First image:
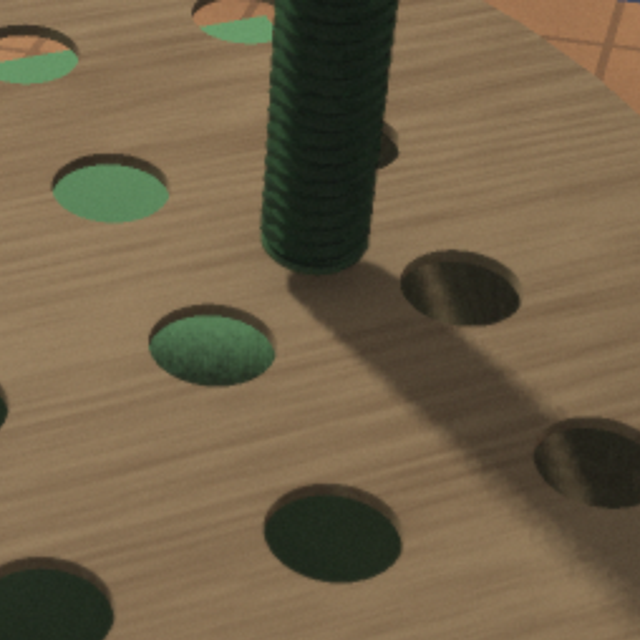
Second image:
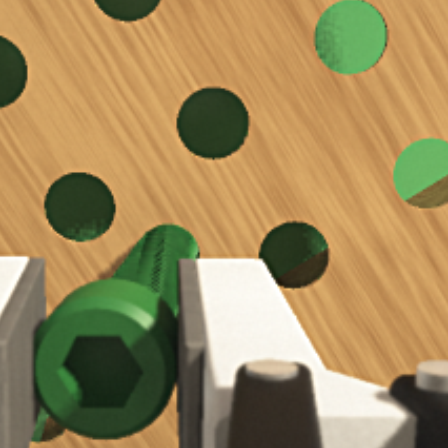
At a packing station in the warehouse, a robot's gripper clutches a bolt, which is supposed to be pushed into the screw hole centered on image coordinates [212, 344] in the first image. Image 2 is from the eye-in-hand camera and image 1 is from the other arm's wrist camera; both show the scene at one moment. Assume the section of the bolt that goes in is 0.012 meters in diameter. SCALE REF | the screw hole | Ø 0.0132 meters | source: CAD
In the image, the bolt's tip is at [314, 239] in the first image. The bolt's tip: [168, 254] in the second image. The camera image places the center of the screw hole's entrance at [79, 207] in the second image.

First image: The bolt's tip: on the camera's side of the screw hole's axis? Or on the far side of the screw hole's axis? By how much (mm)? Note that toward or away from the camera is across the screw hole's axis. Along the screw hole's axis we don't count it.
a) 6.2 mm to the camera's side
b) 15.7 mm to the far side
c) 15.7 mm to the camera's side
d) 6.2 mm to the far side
b
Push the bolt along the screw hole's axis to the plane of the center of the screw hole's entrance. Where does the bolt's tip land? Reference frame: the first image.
[311, 260]
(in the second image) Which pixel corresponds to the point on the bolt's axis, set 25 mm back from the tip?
[151, 283]
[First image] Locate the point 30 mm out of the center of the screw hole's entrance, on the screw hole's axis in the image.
[231, 89]
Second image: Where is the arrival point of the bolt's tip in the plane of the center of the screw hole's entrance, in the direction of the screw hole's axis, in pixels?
[168, 251]
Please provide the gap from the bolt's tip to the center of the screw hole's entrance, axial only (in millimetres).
2.7
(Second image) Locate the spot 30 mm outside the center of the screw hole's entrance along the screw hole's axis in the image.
[67, 238]
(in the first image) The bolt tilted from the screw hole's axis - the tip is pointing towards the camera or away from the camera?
Away
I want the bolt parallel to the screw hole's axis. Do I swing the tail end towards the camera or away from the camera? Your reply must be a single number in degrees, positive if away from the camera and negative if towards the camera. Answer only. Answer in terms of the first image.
+7
